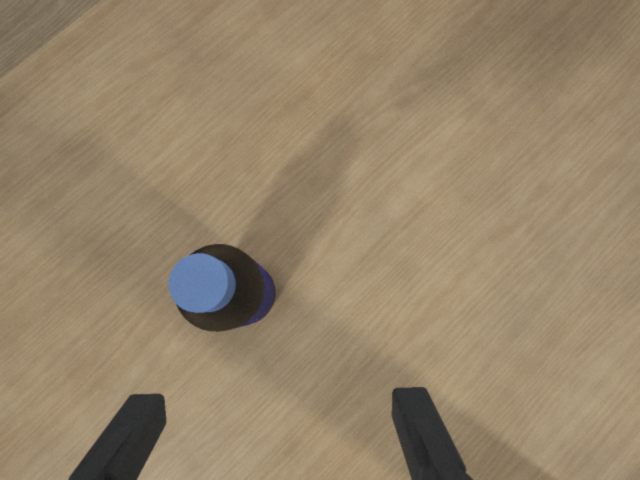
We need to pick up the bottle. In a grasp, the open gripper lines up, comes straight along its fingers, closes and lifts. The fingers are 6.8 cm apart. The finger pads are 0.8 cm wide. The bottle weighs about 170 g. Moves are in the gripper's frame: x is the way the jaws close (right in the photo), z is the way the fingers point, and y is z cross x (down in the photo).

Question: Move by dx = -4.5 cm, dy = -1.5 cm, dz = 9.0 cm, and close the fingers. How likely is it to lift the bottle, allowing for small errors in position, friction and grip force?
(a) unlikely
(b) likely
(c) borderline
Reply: b
